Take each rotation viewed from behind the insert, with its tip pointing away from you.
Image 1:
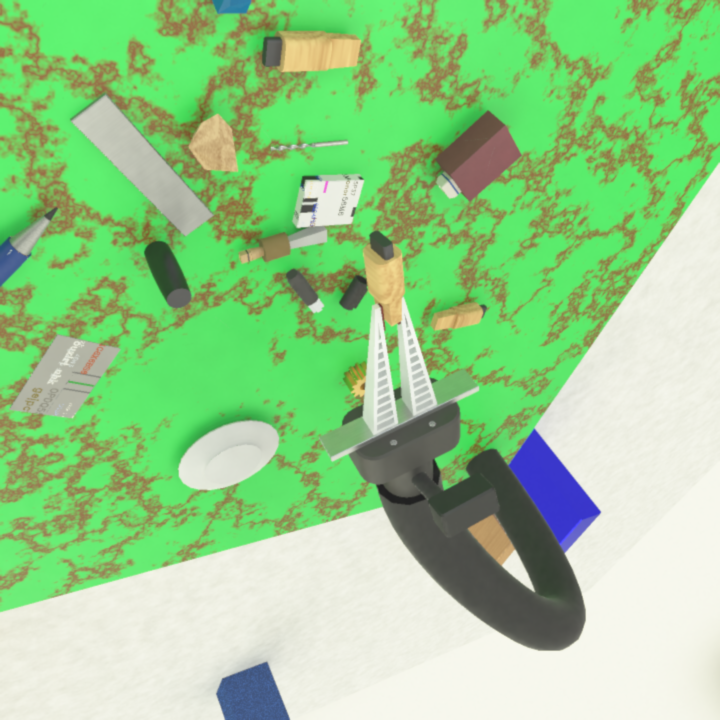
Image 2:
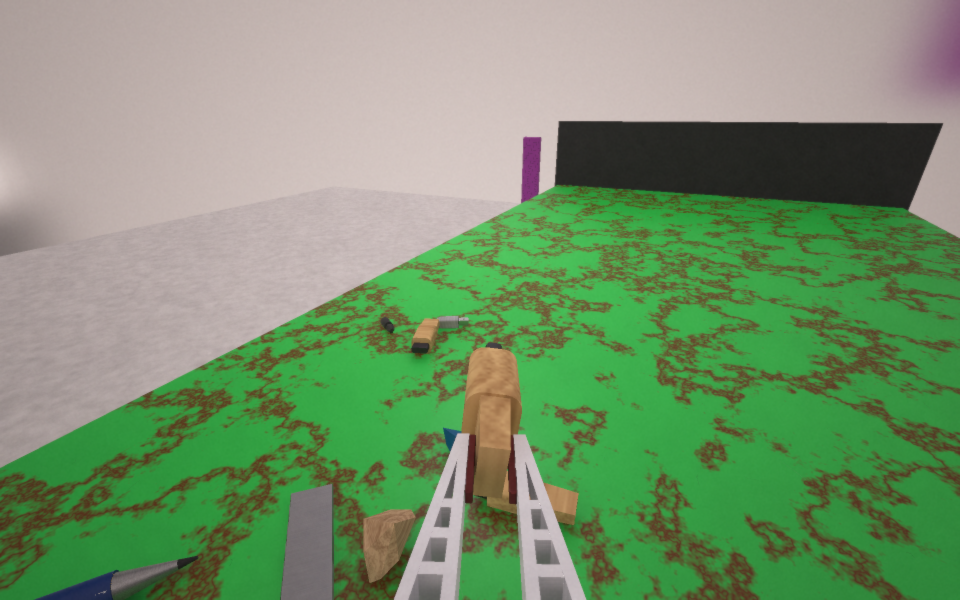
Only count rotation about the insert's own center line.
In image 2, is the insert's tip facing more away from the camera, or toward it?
away
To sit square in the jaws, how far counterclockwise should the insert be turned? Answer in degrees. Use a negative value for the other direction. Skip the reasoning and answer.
8
